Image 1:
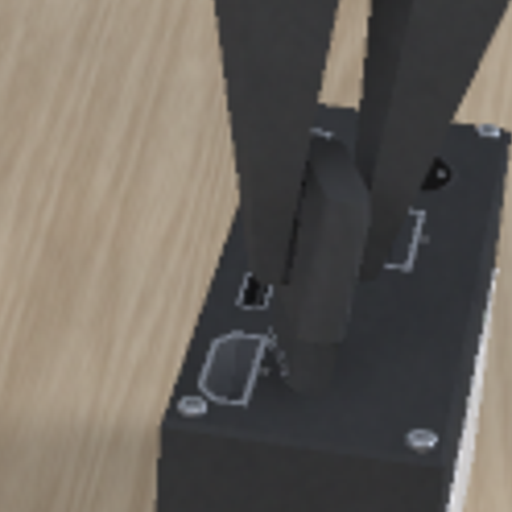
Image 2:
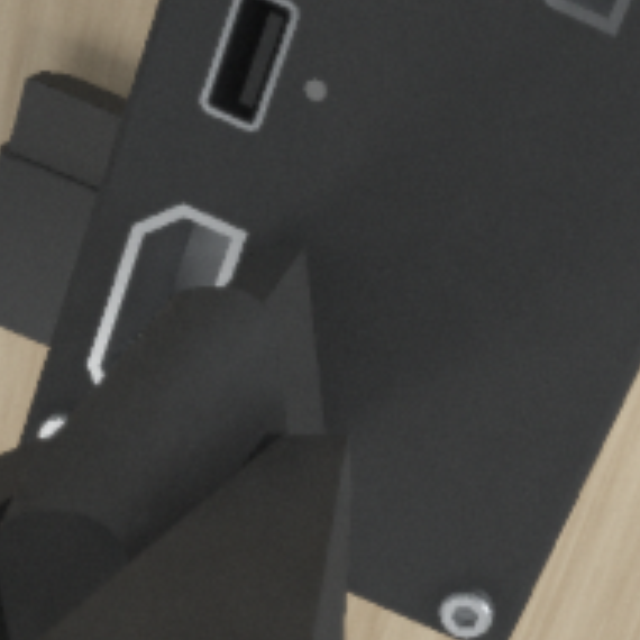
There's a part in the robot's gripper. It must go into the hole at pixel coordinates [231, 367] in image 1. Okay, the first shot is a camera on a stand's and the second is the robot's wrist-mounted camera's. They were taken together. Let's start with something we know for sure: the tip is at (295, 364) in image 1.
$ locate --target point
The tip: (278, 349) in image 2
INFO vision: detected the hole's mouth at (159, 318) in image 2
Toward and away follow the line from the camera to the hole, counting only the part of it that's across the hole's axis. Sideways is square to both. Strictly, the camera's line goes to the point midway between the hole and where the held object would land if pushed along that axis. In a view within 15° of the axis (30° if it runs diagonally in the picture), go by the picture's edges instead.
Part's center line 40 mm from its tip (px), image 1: (329, 196)
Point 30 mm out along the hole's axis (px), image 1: (239, 239)
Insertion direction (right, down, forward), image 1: [-0.08, 0.81, 0.58]
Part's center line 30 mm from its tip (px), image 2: (167, 523)
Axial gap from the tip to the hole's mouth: 1.0 mm
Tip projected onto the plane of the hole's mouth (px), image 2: (282, 345)
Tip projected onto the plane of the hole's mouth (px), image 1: (294, 368)

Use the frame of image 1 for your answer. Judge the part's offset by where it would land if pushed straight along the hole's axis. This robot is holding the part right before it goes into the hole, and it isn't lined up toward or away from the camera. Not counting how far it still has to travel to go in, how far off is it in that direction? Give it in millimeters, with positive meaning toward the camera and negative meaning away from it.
-1.4 mm

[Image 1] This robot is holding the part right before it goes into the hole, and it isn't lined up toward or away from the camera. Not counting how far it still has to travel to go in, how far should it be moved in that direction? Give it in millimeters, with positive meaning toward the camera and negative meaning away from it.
+1.4 mm

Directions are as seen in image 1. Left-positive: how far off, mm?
-12.8 mm

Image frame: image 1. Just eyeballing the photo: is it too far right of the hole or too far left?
It's too far right.

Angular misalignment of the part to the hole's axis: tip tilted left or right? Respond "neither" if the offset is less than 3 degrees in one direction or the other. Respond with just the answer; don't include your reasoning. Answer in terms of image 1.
Left

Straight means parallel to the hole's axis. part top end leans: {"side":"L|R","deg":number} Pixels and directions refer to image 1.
{"side":"R","deg":6}

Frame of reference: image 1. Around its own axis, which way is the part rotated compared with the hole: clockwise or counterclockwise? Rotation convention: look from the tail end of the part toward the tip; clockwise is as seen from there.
Counterclockwise

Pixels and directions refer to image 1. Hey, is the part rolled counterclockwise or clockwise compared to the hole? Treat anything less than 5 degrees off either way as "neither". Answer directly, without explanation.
Counterclockwise
